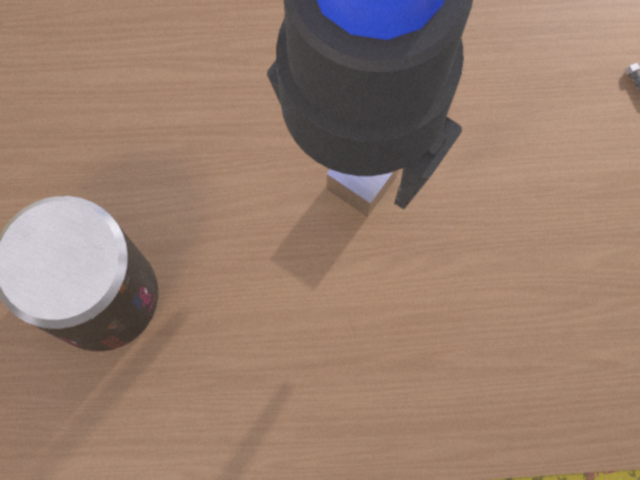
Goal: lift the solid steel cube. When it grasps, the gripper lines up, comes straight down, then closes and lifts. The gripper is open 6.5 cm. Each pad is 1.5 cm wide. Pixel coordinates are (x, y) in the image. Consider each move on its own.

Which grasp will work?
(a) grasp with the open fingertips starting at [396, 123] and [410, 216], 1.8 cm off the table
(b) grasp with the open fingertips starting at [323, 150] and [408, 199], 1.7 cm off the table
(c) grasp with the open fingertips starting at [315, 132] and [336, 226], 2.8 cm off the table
(b)

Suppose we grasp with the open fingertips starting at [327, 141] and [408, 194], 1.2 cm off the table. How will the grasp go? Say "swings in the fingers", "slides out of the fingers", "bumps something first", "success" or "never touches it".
success

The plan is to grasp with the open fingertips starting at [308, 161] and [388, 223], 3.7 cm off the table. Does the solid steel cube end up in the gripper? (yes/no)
no

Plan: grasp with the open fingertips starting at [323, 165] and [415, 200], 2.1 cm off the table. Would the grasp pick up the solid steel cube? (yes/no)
yes

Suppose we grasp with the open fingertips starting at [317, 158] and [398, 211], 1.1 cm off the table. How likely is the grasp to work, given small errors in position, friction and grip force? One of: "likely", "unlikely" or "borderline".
likely

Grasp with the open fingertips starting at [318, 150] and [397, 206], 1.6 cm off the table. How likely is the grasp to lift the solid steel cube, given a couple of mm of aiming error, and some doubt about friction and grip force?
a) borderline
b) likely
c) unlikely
b

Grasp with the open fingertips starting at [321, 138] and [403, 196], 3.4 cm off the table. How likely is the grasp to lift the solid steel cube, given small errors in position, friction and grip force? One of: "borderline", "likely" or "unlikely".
borderline

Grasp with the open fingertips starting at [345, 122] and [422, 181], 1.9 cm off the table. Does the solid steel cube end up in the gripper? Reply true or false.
true
